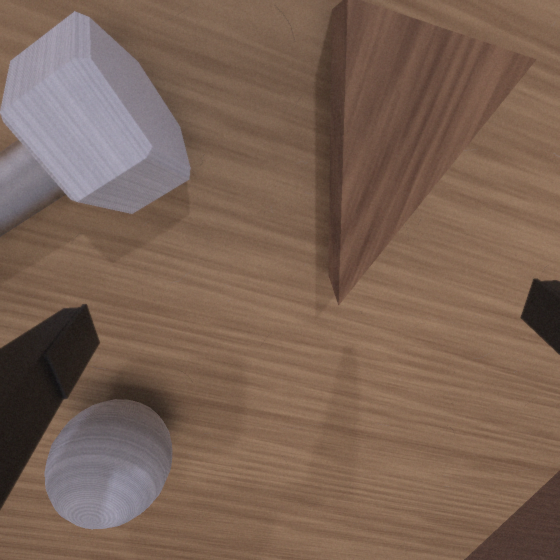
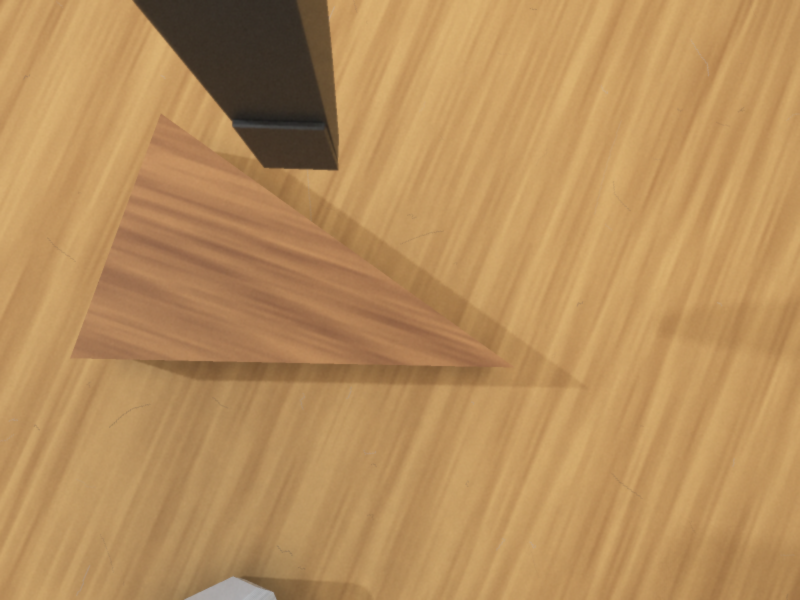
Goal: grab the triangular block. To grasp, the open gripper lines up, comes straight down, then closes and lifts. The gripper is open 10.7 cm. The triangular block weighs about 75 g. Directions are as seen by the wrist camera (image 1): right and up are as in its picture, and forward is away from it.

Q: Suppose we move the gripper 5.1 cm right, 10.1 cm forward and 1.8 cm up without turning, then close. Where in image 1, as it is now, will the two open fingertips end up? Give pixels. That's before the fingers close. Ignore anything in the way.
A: (290, 264) and (496, 253)

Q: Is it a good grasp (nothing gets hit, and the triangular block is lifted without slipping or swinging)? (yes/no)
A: yes

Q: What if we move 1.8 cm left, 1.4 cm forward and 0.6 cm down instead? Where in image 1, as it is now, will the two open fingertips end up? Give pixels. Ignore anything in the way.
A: (56, 340) and (431, 317)
